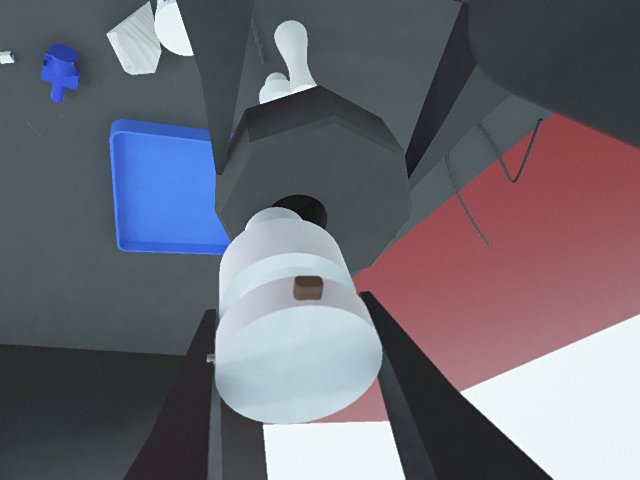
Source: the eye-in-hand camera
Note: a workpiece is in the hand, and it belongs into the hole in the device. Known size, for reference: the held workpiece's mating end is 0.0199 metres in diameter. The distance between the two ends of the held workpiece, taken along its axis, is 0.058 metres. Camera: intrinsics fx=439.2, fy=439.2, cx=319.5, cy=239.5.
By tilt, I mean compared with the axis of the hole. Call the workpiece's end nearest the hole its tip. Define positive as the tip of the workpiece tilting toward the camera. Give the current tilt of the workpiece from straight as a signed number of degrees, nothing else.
-5.5
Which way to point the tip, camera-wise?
Toward the camera.
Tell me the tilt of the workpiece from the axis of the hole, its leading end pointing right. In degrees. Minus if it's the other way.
-1.3
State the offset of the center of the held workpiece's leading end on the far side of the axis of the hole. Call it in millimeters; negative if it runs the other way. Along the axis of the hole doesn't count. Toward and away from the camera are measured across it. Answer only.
1.9
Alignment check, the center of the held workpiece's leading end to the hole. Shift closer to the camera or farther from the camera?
closer
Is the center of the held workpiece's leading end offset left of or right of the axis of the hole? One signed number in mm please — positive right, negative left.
-7.4
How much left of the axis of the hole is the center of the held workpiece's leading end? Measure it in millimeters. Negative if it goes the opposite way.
7.4
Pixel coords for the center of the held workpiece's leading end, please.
(275, 232)
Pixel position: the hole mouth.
(296, 221)
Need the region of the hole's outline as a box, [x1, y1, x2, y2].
[264, 194, 327, 246]
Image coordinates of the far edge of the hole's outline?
(300, 245)
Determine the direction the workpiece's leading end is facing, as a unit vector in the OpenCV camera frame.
[-0.18, -0.53, 0.83]
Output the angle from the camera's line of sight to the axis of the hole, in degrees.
36.4
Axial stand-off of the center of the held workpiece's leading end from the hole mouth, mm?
1.4 mm
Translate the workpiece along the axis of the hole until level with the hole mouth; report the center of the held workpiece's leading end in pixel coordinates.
(274, 230)
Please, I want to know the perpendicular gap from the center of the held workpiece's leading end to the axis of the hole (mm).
7.7
